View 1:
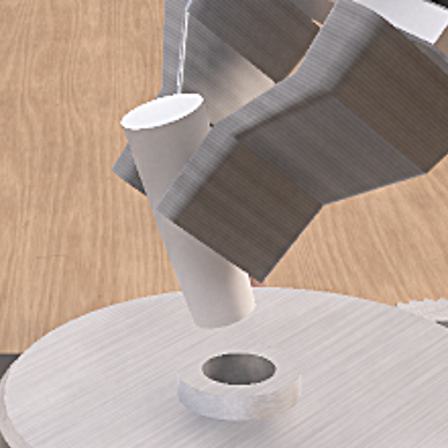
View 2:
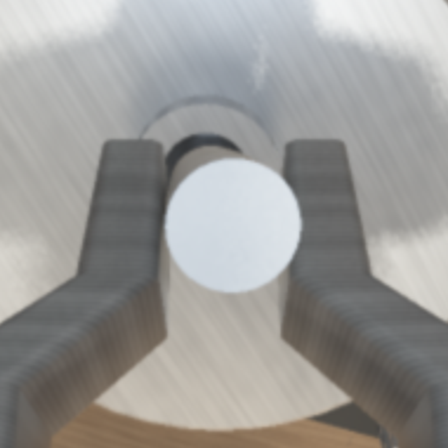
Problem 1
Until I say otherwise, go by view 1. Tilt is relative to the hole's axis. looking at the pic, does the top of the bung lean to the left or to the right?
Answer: left

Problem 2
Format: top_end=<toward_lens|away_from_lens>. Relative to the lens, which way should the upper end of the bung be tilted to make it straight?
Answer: top_end=away_from_lens

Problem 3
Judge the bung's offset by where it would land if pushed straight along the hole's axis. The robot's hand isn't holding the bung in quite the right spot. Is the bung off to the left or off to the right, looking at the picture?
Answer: It's off to the left.

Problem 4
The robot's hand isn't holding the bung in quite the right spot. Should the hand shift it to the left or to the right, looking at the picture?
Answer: It should shift it to the right.
